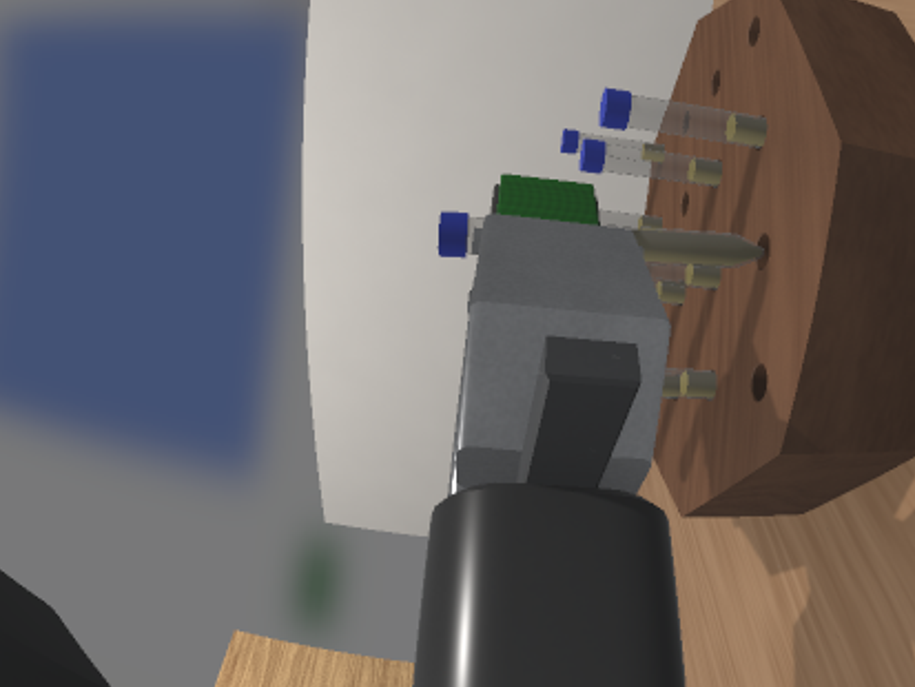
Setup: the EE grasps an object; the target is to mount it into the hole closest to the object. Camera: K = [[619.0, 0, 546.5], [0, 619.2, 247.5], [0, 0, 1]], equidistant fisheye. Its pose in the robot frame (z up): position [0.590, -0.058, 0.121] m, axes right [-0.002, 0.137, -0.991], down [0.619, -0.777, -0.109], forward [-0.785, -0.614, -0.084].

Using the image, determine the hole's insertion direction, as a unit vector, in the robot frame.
[0.00, 0.00, -1.00]

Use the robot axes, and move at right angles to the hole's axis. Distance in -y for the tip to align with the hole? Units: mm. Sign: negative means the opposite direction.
1.9

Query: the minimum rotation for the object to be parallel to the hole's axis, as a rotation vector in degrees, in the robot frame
[-2, -3, 0]

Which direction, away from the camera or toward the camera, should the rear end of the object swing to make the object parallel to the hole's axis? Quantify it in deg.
1 degree away

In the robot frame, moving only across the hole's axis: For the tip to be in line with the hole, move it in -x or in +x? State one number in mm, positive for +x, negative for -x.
-3.3

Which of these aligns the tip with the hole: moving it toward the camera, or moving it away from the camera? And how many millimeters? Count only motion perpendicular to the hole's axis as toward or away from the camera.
3.8 mm away

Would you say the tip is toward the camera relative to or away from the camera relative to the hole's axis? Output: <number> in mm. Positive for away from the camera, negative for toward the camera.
-3.8
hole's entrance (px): (762, 251)
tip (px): (762, 252)
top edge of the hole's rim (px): (764, 233)
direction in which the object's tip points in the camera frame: [0.99, 0.06, 0.10]
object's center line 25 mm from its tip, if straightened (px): (676, 242)
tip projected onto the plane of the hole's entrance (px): (767, 253)
